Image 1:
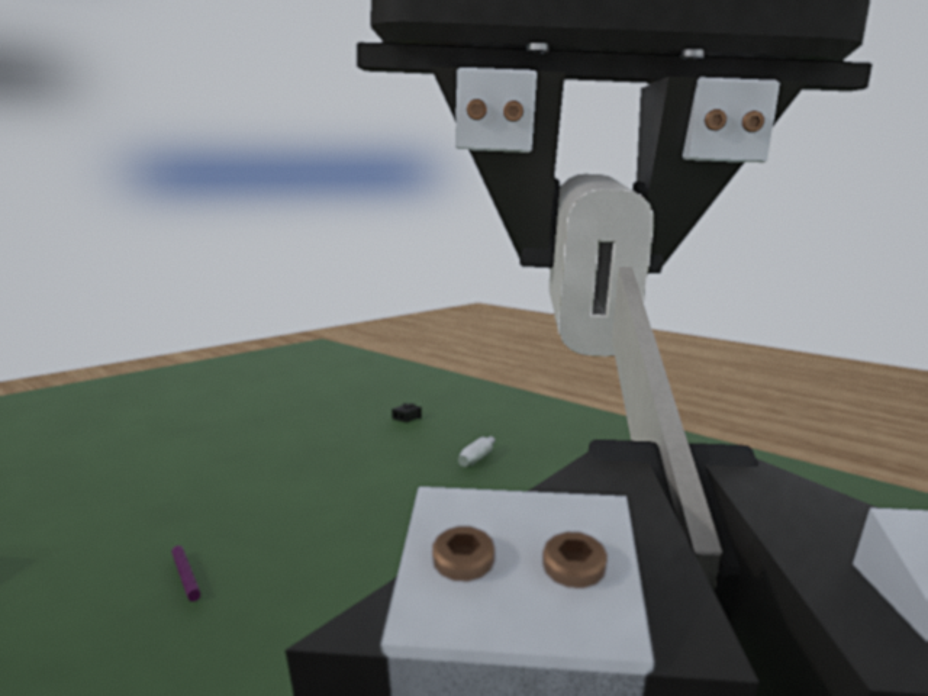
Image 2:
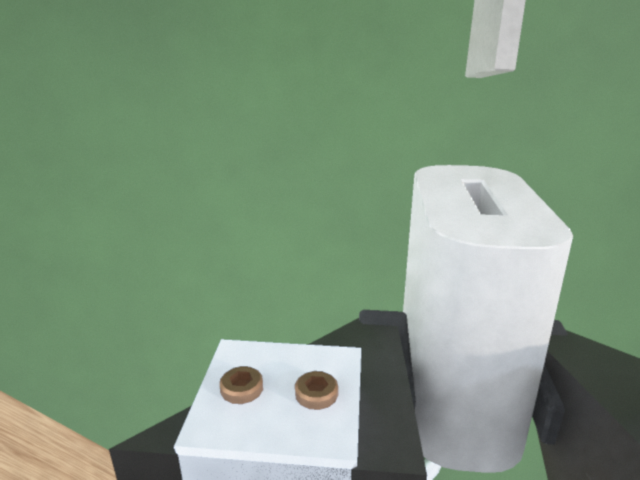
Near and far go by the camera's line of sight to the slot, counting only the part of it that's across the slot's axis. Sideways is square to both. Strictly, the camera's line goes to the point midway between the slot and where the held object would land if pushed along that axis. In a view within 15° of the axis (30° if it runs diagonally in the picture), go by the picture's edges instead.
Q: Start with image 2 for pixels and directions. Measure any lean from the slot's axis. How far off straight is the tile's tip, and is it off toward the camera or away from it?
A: 9°, toward the camera

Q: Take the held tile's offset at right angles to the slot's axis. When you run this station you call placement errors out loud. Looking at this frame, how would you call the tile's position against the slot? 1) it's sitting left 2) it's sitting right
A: 1

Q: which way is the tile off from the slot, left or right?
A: left
